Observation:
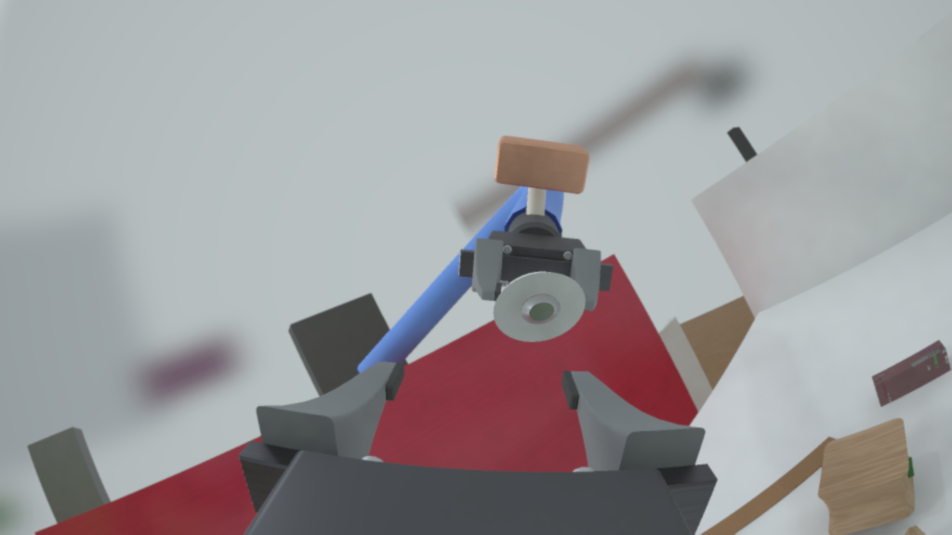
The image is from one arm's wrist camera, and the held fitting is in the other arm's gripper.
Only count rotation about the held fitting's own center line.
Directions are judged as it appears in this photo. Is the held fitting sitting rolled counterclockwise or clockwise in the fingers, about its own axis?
Counterclockwise

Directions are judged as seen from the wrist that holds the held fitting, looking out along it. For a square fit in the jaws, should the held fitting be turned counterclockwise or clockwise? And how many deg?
Counterclockwise, 20 degrees
